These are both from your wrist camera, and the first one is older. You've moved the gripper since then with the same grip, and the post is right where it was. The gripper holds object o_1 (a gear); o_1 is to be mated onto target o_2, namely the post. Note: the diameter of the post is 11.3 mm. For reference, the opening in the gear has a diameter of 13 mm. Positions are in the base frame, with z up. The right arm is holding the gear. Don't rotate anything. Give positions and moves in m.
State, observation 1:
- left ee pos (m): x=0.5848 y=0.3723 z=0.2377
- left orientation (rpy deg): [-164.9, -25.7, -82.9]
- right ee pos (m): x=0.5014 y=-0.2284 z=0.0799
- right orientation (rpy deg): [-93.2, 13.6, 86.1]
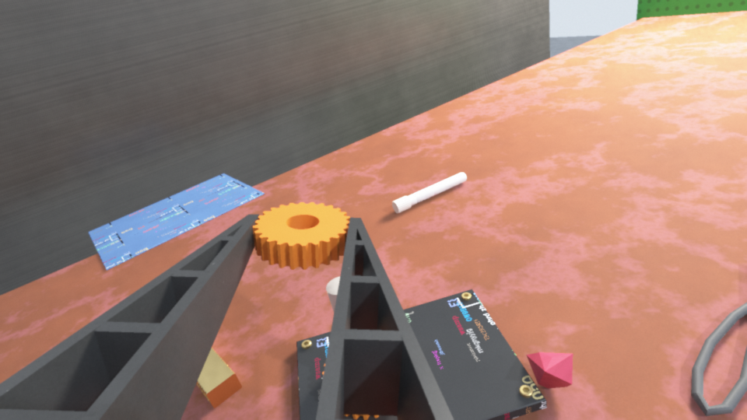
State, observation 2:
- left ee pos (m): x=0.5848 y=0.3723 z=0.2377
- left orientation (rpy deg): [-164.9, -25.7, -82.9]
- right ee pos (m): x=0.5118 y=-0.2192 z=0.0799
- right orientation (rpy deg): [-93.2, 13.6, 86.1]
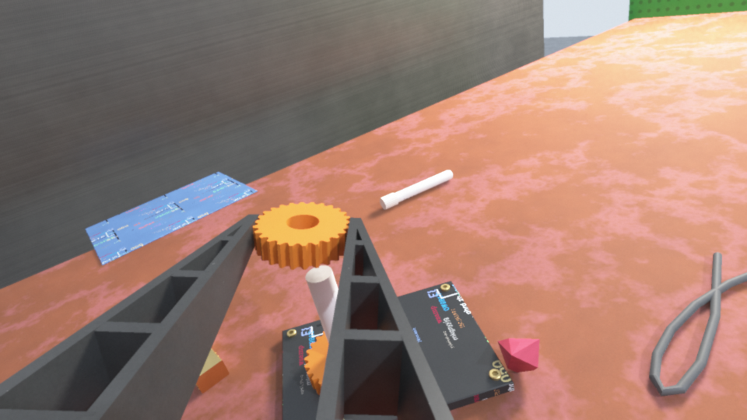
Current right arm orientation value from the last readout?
[-93.2, 13.6, 86.1]
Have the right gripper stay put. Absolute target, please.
x=0.5118 y=-0.2192 z=0.0799
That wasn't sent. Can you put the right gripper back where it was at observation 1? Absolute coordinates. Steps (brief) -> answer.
Now at x=0.5118 y=-0.2192 z=0.0799
Move by x=-0.0104 y=-0.0092 z=0.0000
x: 0.5118 - 0.0104 = 0.5014
y: -0.2192 - 0.0092 = -0.2284
z: 0.0799 + 0.0000 = 0.0799
Answer: x=0.5014 y=-0.2284 z=0.0799
